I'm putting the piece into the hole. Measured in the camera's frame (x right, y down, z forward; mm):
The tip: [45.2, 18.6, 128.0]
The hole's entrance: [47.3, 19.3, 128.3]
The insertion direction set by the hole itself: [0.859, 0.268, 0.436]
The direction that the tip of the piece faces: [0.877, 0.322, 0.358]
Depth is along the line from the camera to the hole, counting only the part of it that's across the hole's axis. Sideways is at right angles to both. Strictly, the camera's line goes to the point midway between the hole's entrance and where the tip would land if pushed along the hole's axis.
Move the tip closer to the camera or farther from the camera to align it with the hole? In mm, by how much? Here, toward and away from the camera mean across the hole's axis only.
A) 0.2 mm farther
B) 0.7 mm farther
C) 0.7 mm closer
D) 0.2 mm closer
C
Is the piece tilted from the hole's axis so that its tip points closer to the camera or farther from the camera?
Closer
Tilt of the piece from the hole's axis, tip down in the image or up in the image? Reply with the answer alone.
Down
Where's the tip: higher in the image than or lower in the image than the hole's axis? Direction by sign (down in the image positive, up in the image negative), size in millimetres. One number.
-0.1
